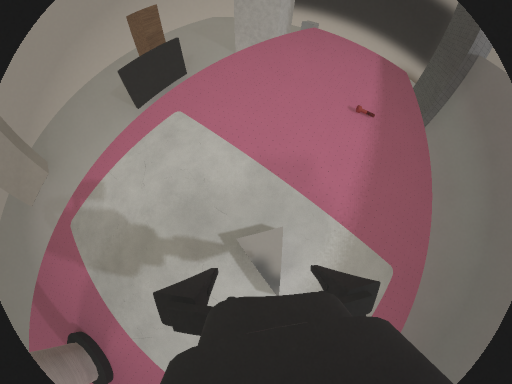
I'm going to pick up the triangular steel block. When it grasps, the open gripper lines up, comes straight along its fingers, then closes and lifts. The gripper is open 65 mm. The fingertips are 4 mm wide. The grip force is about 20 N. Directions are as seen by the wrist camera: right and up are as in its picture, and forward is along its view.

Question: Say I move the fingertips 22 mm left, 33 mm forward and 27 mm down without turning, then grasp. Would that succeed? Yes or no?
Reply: No

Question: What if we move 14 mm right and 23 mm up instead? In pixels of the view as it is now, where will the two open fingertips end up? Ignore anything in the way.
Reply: [237, 239] and [331, 235]

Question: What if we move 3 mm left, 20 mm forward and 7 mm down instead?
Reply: [219, 267] and [298, 265]

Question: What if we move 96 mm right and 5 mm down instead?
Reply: [347, 270] and [402, 256]

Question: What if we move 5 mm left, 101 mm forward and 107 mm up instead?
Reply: [231, 149] and [283, 150]

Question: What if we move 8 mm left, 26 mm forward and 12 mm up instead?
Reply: [214, 243] and [293, 243]

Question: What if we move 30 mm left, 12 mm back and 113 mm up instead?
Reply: [172, 104] and [270, 99]

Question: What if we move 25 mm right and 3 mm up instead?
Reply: [254, 267] and [341, 260]
